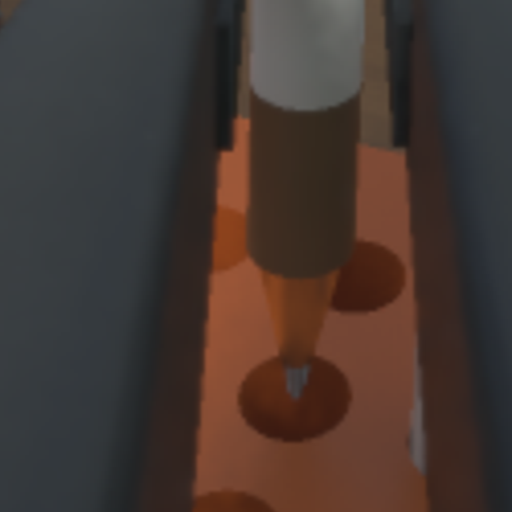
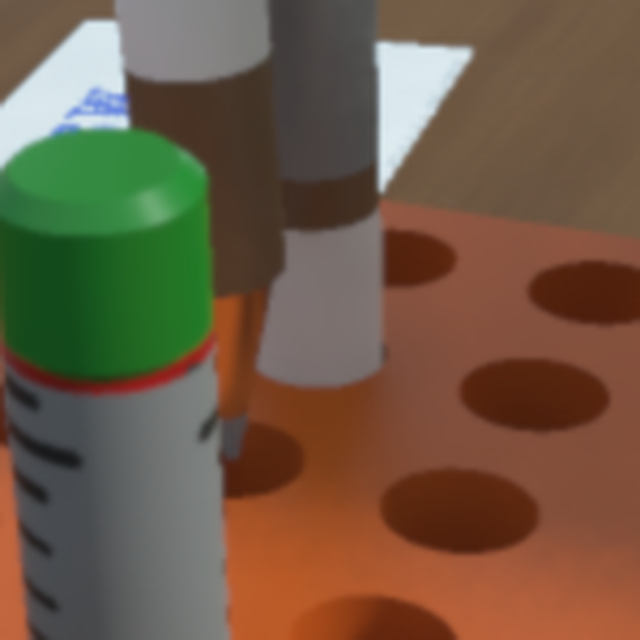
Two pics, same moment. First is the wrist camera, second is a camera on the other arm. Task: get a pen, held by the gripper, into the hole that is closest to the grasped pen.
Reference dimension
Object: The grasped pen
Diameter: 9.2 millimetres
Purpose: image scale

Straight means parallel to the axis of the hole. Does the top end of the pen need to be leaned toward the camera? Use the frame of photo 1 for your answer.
Yes

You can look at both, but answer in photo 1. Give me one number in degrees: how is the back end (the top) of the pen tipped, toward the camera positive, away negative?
-2.1°
